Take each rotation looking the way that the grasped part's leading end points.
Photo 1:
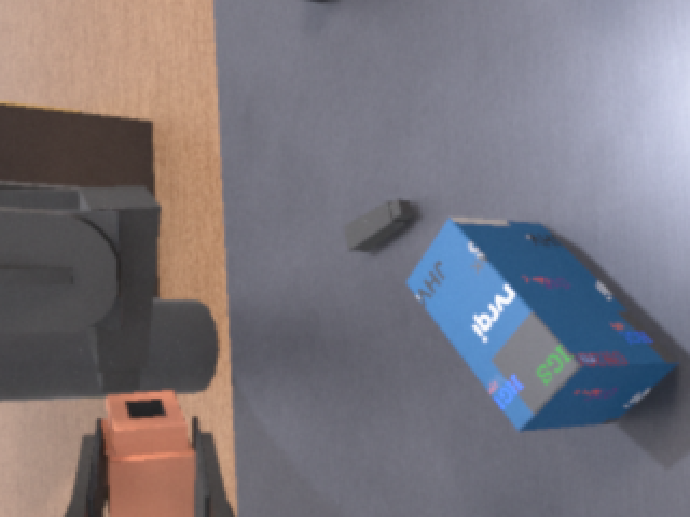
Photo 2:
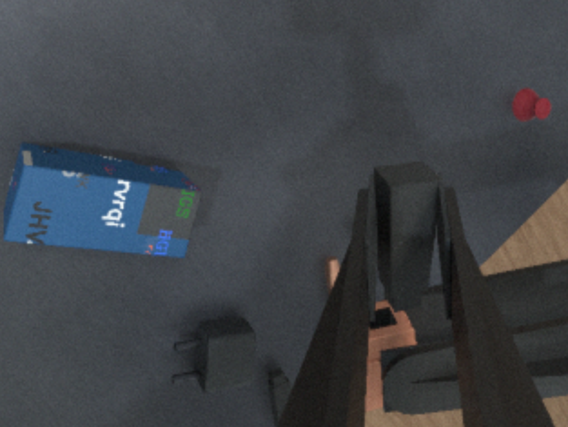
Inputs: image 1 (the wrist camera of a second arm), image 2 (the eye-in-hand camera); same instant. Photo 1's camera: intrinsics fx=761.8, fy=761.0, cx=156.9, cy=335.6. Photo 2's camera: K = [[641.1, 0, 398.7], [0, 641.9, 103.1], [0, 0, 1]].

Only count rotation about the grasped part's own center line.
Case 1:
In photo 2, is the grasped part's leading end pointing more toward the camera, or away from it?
Away

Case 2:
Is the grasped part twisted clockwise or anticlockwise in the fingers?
Anticlockwise
